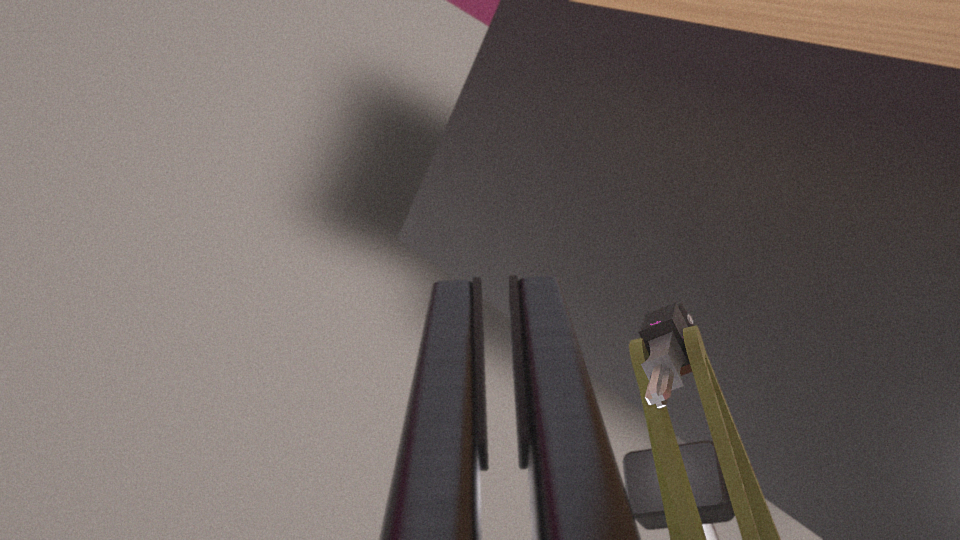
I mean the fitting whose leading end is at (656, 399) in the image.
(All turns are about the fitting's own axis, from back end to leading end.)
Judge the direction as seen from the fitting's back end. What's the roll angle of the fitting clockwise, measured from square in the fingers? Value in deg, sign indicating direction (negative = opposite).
9
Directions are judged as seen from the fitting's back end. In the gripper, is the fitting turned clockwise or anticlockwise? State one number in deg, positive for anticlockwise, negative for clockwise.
-9
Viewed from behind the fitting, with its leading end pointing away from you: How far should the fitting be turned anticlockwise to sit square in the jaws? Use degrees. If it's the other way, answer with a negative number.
9
